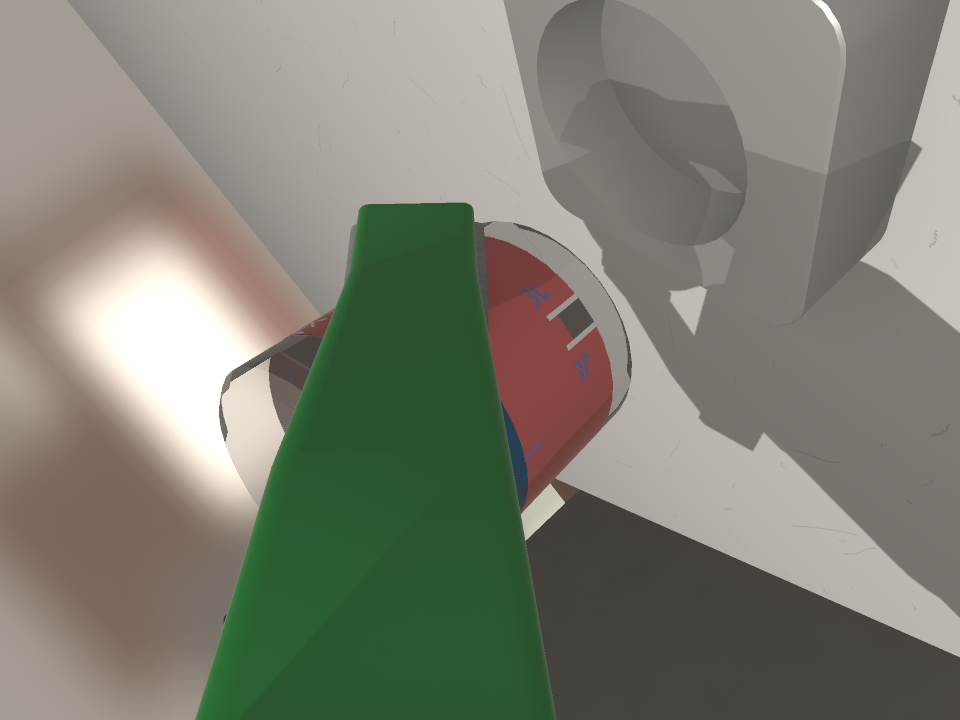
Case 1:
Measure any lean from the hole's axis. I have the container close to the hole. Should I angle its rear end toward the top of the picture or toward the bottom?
Bottom
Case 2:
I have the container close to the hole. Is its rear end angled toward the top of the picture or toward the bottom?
Top
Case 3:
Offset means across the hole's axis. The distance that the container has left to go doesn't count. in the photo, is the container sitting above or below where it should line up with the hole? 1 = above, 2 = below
2
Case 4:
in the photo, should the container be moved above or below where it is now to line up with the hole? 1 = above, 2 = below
1
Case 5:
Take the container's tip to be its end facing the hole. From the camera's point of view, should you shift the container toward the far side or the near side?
The near side
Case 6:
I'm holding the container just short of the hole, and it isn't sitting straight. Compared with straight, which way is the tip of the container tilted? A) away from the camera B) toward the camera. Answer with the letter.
A
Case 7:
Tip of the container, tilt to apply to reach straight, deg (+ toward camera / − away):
23°
